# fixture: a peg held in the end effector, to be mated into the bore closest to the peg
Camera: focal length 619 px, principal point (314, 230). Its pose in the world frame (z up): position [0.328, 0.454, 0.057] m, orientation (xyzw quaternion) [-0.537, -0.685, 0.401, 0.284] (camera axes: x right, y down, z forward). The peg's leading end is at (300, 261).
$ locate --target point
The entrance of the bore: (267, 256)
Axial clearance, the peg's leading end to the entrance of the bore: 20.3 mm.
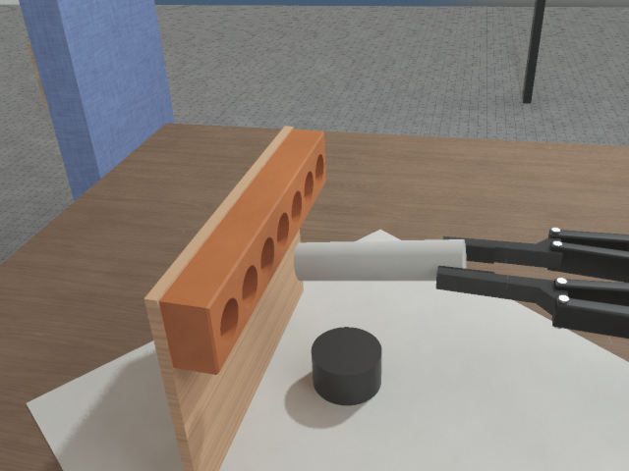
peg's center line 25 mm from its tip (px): (339, 261)
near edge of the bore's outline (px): (261, 256)
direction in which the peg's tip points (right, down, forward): [-0.95, 0.03, 0.32]
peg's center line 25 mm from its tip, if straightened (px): (340, 266)
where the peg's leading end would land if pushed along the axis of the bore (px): (269, 258)
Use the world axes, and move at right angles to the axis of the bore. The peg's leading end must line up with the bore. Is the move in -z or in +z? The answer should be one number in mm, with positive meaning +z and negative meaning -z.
2
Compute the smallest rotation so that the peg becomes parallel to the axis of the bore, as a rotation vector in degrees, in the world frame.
[-9, 0, 0]
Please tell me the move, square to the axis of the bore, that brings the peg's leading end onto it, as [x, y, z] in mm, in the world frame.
[1.8, 0.0, 2.0]
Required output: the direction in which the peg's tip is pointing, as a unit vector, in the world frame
[0.00, -0.99, -0.15]
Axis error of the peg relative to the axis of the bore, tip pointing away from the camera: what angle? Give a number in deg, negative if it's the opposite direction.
5
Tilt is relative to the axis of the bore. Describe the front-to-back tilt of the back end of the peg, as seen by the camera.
Leaning toward the camera
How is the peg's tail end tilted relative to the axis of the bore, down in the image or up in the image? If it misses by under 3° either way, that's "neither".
up
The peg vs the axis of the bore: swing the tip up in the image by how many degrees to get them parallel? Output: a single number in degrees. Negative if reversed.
7
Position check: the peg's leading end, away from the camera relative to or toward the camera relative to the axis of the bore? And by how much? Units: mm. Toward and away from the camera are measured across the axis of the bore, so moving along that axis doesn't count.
3 mm away
